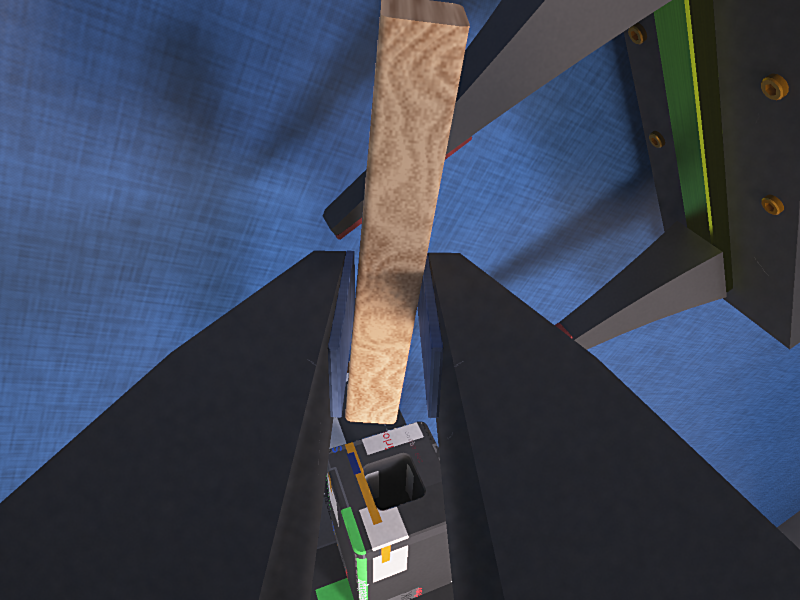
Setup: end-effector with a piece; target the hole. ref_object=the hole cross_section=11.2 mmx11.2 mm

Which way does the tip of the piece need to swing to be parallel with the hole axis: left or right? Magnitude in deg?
5 deg right
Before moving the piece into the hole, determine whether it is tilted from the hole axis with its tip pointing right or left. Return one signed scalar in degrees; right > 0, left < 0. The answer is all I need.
-5
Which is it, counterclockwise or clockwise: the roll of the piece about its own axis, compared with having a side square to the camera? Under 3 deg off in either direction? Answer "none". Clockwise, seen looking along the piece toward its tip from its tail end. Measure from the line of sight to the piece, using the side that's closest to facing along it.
counterclockwise
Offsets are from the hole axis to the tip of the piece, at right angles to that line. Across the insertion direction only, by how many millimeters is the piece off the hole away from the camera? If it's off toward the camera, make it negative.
+7.9 mm
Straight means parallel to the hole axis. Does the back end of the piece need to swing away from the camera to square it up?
No
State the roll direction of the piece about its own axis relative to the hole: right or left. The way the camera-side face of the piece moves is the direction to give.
left
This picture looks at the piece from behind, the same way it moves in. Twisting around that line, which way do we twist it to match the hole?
Counterclockwise.
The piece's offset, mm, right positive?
-4.9 mm
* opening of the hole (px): (393, 480)
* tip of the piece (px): (371, 402)
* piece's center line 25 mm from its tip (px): (383, 314)
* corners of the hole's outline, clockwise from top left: (361, 467), (407, 452), (426, 494), (378, 511)
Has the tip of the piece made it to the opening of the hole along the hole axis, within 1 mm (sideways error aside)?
no
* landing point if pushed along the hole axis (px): (372, 449)
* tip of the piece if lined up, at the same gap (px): (395, 434)
